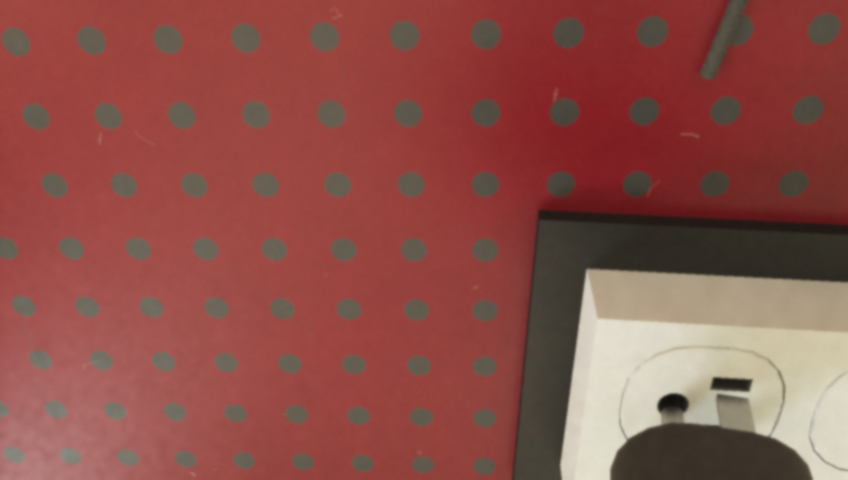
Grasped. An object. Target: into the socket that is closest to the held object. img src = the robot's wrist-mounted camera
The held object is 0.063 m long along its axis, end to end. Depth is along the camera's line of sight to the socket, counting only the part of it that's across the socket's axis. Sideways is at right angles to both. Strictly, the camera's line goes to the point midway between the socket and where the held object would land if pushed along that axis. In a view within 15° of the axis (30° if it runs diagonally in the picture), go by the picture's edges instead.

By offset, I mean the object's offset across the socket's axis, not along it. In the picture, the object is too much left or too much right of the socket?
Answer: Too much left

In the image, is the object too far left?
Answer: Yes

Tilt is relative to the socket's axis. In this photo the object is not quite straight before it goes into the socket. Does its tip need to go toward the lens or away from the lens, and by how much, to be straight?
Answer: Toward the lens, 4°

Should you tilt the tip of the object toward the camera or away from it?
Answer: toward

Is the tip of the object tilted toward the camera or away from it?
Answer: away

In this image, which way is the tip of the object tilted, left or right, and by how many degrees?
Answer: Right, 7 degrees

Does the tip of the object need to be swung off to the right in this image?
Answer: No.

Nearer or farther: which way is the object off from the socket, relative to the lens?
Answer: Farther
